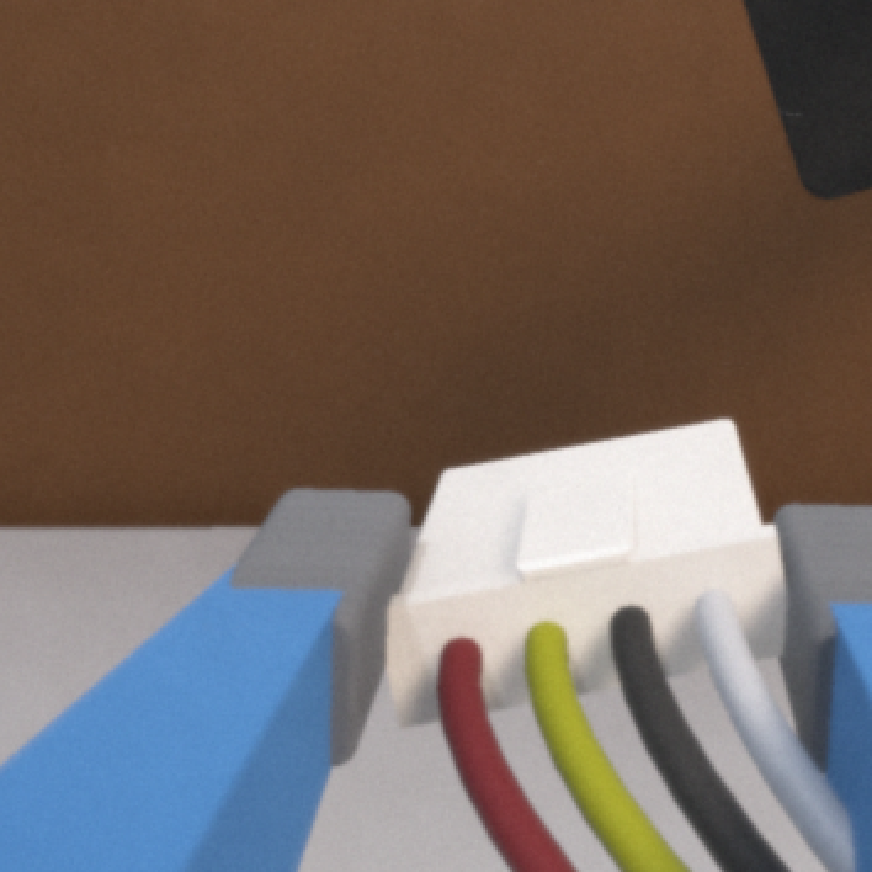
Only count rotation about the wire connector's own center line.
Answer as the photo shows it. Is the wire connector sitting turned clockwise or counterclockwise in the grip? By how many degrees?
Counterclockwise, 13°
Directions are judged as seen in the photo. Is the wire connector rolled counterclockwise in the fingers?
Yes
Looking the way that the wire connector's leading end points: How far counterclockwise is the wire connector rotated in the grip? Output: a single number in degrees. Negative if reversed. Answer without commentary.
13
